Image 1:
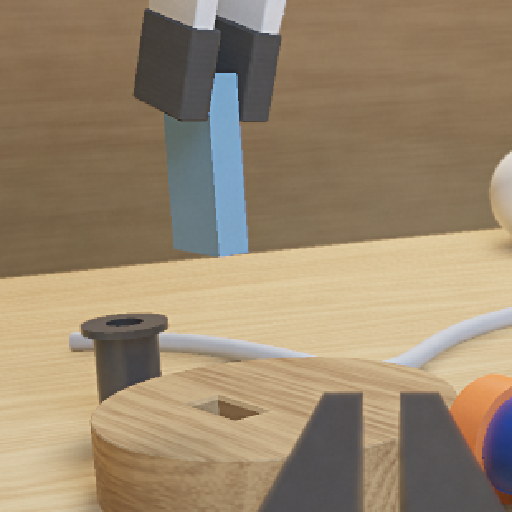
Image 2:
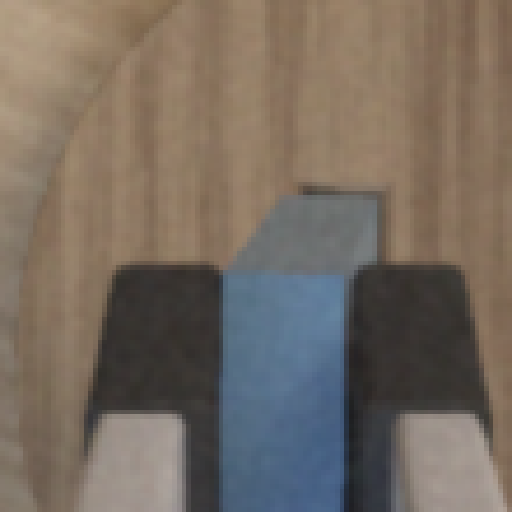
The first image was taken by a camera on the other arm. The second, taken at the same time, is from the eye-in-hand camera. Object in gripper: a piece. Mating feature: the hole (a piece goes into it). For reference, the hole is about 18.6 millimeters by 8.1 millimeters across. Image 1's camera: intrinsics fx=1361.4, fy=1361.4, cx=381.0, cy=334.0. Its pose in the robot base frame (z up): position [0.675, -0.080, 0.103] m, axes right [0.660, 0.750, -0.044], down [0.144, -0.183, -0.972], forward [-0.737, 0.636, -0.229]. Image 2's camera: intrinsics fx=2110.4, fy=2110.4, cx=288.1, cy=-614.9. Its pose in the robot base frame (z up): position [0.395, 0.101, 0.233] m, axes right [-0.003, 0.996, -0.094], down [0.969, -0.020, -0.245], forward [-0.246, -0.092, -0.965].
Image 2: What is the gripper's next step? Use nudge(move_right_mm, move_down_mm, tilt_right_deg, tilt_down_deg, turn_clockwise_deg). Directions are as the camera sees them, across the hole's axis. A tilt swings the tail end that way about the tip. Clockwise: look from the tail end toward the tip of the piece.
nudge(-1.5, 4.0, 0, 0, 0)
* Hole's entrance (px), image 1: [226, 407]
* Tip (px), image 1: [210, 250]
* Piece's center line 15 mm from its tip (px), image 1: [205, 183]
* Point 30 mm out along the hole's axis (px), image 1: [216, 276]
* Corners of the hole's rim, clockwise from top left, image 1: [188, 403], [217, 396], [265, 411], [235, 419]
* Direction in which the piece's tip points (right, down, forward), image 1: [0.04, 0.97, 0.23]
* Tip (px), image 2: [328, 317]
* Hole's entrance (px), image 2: [341, 295]
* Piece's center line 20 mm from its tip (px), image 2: [307, 369]
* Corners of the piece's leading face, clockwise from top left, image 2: [282, 194], [376, 196], [376, 443], [279, 440]
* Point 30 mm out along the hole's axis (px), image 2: [315, 358]
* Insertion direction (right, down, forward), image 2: [0.09, 0.24, 0.96]
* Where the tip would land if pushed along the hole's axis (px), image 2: [356, 250]
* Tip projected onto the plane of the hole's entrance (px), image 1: [221, 402]
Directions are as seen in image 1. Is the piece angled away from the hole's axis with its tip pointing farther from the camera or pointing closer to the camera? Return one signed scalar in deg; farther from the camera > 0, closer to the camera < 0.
0
